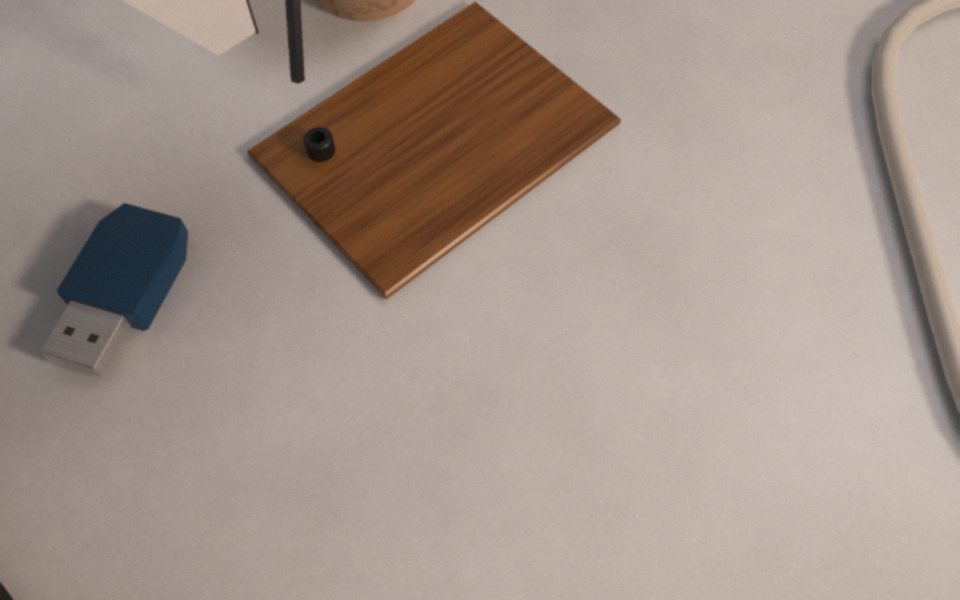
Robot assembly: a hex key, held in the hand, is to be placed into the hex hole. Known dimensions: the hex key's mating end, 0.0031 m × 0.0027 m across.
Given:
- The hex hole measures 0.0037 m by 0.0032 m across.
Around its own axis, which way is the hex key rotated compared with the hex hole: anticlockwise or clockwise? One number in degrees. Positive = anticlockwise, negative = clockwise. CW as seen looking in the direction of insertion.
2

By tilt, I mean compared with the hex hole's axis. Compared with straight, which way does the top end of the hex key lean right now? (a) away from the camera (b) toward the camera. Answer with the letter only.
a

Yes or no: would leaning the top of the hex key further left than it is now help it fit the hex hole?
yes

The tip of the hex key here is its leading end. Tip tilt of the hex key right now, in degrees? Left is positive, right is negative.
+9°

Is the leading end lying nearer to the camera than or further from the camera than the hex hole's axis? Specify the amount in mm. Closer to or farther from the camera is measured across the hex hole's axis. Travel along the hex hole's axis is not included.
Nearer, 1.6 mm

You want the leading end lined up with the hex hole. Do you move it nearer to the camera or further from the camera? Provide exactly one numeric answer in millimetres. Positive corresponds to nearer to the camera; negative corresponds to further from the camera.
-1.6
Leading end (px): (297, 79)
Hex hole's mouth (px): (317, 137)
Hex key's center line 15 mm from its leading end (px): (293, 17)
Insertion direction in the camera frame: [0.02, 0.48, 0.88]
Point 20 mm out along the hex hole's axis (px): (299, 73)
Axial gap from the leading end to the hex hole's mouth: 20.2 mm
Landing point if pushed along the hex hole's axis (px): (316, 143)
